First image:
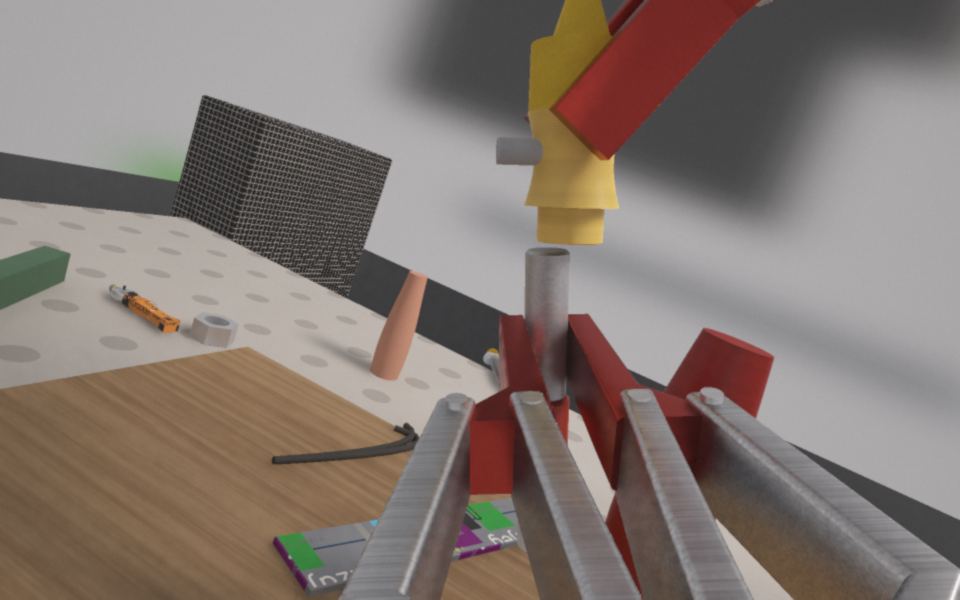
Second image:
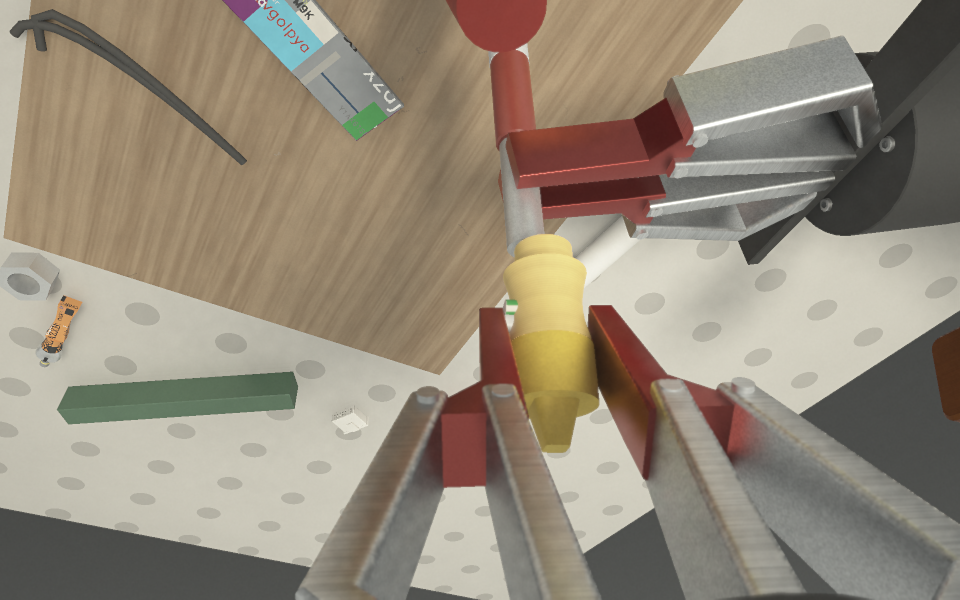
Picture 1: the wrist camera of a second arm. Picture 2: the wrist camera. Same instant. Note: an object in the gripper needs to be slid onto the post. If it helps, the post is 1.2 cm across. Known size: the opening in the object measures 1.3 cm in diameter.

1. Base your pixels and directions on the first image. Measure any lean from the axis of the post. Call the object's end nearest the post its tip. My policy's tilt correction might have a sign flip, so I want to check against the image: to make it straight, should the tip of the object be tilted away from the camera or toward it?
The tip should be tilted away from the camera.
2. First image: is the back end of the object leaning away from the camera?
yes
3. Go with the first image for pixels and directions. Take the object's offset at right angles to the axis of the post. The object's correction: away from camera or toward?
Away from the camera.
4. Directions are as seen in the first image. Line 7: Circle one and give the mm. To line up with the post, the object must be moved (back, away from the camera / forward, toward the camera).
Back, away from the camera, 3 mm
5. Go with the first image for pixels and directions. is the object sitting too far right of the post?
yes
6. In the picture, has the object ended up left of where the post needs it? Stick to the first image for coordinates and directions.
No
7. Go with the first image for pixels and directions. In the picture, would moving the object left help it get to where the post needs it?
Yes
